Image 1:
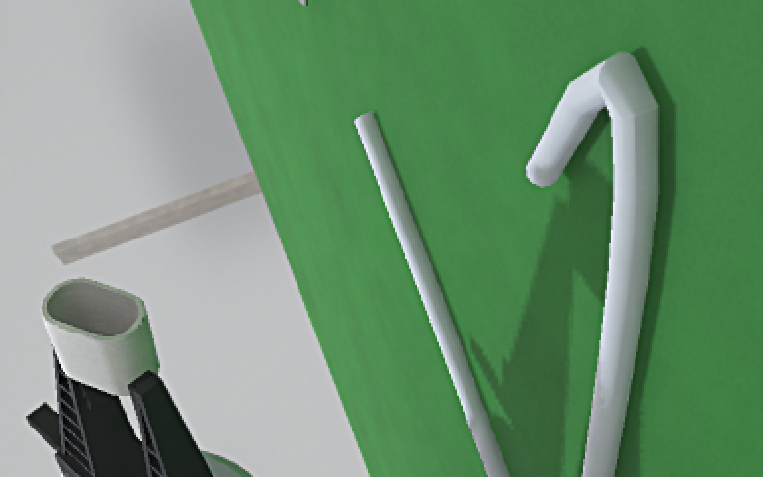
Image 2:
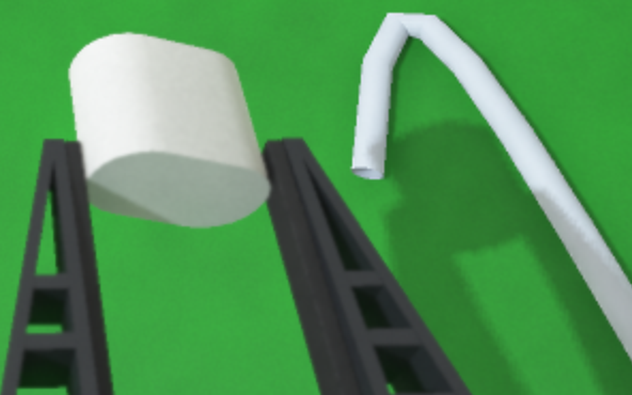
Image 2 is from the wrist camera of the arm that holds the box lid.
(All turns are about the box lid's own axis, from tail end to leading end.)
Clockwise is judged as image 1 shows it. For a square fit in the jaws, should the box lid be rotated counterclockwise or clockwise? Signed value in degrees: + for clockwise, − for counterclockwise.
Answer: 19

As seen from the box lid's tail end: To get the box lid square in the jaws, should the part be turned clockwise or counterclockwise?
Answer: Counterclockwise

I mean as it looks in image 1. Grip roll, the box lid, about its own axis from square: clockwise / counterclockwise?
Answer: Counterclockwise

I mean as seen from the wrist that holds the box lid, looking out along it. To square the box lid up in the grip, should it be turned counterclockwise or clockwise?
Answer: Counterclockwise
